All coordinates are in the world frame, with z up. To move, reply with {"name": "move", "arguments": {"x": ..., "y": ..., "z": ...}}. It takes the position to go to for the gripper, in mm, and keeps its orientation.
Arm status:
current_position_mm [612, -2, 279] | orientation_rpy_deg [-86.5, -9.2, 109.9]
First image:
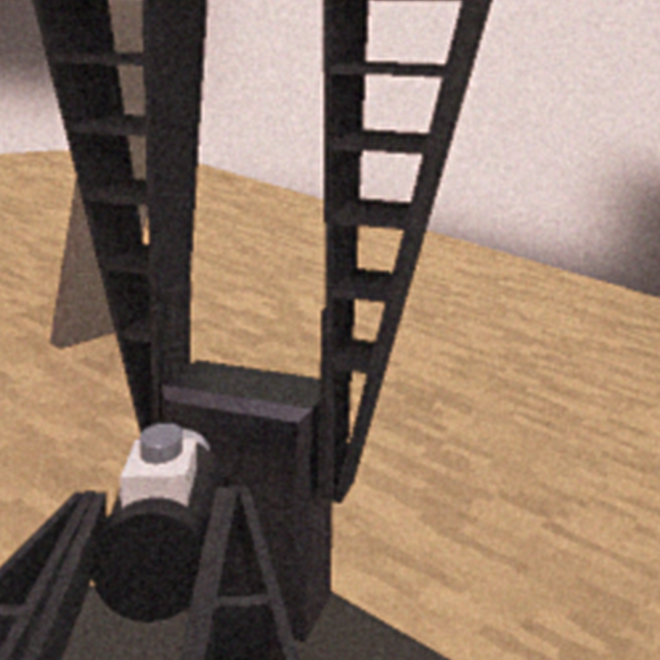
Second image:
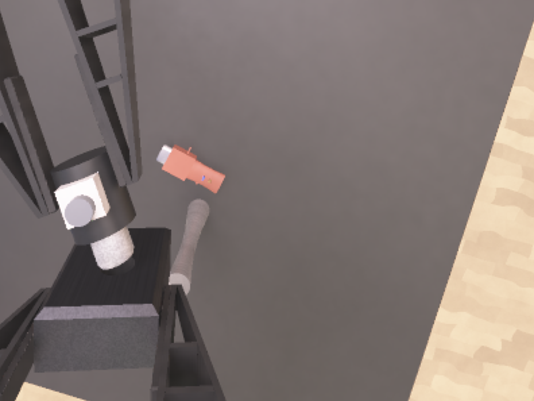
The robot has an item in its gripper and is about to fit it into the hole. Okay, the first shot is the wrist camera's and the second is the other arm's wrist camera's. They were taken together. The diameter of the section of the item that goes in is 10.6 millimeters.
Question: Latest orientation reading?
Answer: [-86.5, -9.2, 109.9]
